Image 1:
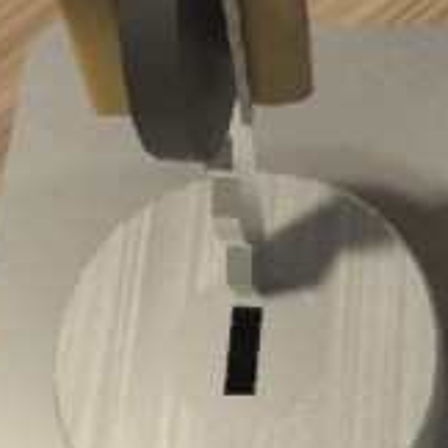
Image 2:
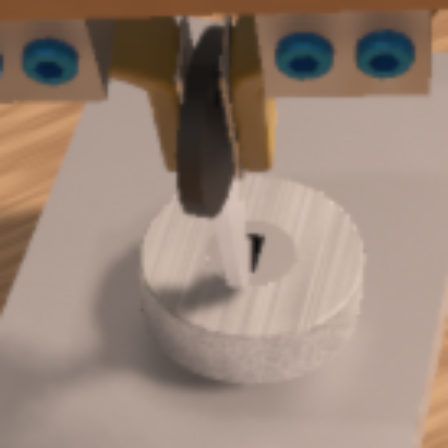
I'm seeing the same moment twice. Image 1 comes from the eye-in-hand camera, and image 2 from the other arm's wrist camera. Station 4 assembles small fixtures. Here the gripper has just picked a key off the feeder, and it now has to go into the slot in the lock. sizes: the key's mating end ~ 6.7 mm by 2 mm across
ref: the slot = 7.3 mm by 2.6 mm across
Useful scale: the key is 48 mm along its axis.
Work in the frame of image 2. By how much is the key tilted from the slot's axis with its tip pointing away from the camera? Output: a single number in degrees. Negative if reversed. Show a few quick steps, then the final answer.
Tip at (242, 277)
30 mm back along its center line: (218, 153)
If it were straight, that would be at (245, 114)
The difference has a component of 35.2 px closer to the camera
At about 5.6 px/mm, that's 35.2 / 5.6 = 6.3 mm
Its upper end leans asin(6.3 / 30) = 12° that way, so its tip points farther from the camera
So: 12

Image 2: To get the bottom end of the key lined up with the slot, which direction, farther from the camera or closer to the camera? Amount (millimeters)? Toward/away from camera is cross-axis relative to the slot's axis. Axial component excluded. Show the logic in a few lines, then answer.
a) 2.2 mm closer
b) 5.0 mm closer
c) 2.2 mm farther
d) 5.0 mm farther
Image 2: tip at (242, 277), slot at (251, 252)
Image 1: tip at (250, 286), slot at (243, 350)
Let g be the gap along the axis, d the offset away from image 2's camera, and s the offset to the right in image 2
s ≈ -1.2 mm
In image 2 it looks -3.4 mm out along the axis: 0.68 g + 0.73 d = -3.4
In image 1 it looks 3.8 mm out along the axis: 0.31 g - 0.84 d + 0.45 s = 3.8
Solving: g = 0.4 mm, d = -5.0 mm
So: d

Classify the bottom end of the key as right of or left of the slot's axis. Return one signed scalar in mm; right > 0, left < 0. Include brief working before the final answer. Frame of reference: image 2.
Tip at (242, 277), slot at (251, 252)
Gap along the axis ≈ 0.4 mm
Pushed straight in, it lands at (242, 279)
Its miss has a component of 8.5 px left
Scale that way ≈ 7.22 px/mm
Offset = 8.5 / 7.22 = 1.2 mm
So: -1.2

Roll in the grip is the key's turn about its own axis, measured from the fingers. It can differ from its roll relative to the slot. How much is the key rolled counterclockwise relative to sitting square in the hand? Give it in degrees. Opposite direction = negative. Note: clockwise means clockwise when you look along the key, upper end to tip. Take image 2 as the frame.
-9

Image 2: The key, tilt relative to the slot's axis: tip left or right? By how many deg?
6° right
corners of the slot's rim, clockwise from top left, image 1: (232, 305), (263, 306), (255, 396), (223, 395)
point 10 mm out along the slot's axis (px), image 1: (218, 315)
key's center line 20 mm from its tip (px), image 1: (224, 137)
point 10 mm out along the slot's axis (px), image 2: (252, 202)
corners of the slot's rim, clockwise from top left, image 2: (247, 233), (265, 235), (254, 273), (236, 270)
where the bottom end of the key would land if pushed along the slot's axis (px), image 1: (251, 288)

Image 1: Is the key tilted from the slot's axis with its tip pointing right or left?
left

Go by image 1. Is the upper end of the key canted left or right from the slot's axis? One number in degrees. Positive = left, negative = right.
-4

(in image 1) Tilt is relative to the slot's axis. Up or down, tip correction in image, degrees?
Up 13°

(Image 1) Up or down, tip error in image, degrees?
Down 13°
